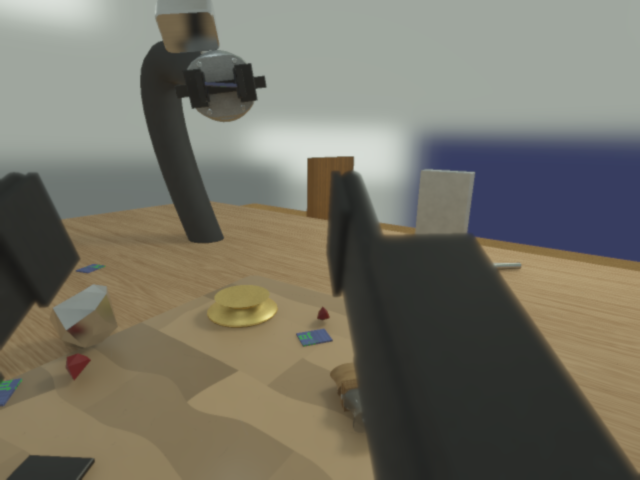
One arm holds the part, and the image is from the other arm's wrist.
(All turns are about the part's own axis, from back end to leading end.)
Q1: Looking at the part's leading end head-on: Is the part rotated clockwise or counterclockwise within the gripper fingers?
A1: clockwise
